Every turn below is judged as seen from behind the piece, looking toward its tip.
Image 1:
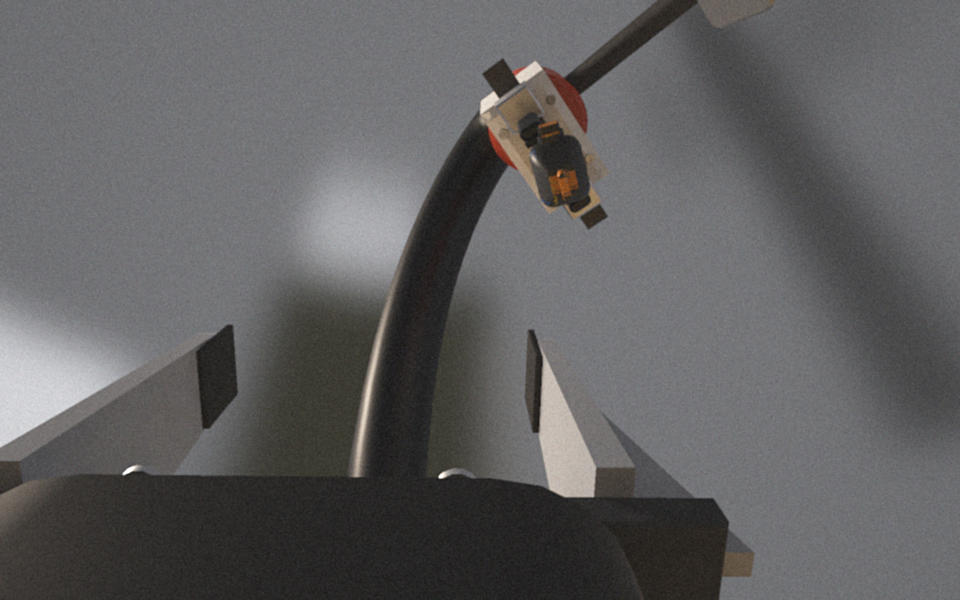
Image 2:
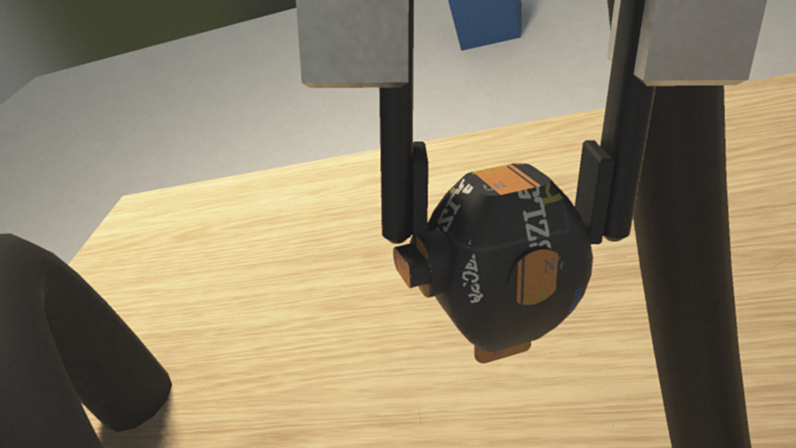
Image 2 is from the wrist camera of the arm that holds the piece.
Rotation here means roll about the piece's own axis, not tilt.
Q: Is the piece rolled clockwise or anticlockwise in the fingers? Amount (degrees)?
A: anticlockwise, 19°

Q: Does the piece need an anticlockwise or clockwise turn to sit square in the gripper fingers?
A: clockwise

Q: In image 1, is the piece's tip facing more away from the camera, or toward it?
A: toward

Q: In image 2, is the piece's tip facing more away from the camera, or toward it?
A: away
